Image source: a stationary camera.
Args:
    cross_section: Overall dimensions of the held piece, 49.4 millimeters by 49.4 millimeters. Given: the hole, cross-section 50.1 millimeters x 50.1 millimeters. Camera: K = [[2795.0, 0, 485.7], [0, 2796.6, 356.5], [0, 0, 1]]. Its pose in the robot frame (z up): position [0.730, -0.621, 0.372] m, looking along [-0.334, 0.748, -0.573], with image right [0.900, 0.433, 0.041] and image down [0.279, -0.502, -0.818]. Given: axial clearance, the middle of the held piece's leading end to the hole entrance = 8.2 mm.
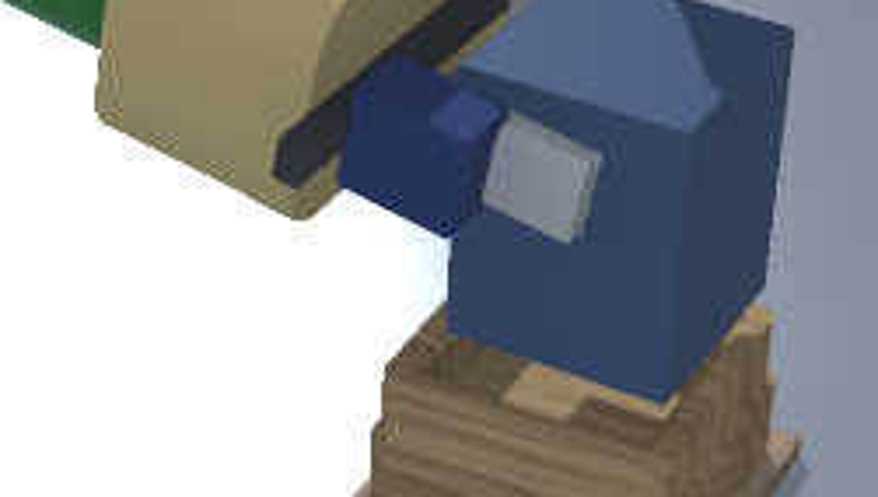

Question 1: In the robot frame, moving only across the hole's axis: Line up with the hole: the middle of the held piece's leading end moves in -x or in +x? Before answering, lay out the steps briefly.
Move right ≈ -4.9 mm, along [0.93, 0.36, 0.00]
Move away from the camera ≈ -0.3 mm, along [-0.36, 0.93, 0.00]
x: -4.9 × 0.93 + -0.3 × -0.36 = -4.4 mm
Answer: -x

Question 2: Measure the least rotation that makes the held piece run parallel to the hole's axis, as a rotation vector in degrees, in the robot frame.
[0, 0, 0]

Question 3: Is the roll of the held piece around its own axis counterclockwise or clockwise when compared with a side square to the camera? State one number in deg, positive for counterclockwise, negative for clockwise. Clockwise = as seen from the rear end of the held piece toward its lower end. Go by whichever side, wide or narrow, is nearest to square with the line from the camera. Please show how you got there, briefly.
Across its lower end, its midline runs from x=504, y=277 to x=713, y=346
Square to the camera, that would run from x=491, y=302 to x=724, y=320
So it's rolled about 24° clockwise
Answer: -24

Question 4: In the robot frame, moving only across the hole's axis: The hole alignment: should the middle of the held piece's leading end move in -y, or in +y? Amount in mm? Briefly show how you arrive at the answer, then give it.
Move right ≈ -4.9 mm, along [0.93, 0.36, 0.00]
Move away from the camera ≈ -0.3 mm, along [-0.36, 0.93, 0.00]
y: -4.9 × 0.36 + -0.3 × 0.93 = -2.0 mm
Answer: 2.0 mm -y

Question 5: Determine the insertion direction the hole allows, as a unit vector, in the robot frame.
[0.00, 0.00, -1.00]

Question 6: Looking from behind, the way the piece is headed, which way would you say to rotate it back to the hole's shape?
Counterclockwise.

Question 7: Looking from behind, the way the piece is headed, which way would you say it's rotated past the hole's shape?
Clockwise.

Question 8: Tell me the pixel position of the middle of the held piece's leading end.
x=607, y=311

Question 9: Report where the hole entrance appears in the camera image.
x=581, y=342

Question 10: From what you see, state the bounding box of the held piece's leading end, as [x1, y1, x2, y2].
[449, 224, 761, 406]

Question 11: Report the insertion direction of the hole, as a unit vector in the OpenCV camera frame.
[-0.04, 0.82, 0.57]

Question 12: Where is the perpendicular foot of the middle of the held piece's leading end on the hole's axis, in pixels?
x=584, y=310

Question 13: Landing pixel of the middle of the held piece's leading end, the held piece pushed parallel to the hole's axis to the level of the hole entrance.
x=605, y=343
